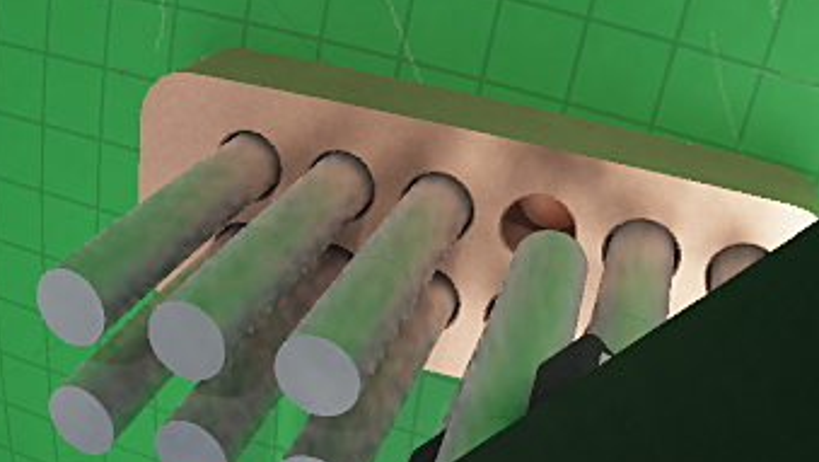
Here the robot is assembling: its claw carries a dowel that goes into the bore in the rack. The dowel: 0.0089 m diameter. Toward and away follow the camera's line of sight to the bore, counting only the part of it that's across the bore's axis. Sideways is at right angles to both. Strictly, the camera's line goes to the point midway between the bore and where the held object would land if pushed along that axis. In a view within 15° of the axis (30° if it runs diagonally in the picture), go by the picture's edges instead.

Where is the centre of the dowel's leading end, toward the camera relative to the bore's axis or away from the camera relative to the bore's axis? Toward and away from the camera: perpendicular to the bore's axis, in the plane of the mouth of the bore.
toward
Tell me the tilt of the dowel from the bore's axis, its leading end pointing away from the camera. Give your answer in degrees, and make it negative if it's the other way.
1
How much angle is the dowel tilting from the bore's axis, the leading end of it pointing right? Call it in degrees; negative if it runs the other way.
-2
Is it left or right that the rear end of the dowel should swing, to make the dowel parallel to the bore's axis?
left
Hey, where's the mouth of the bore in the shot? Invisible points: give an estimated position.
[538, 231]
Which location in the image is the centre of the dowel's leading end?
[550, 265]
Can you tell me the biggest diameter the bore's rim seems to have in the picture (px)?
75 px
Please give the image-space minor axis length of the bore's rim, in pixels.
68 px
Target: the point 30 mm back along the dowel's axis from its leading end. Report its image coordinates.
[511, 398]
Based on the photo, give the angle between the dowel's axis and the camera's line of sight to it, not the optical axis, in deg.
24°
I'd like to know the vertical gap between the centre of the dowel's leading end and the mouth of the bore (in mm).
17.5 mm
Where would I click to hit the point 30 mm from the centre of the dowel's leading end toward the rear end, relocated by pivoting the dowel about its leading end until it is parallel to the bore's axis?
[499, 401]
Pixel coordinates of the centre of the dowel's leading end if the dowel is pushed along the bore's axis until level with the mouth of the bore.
[570, 212]
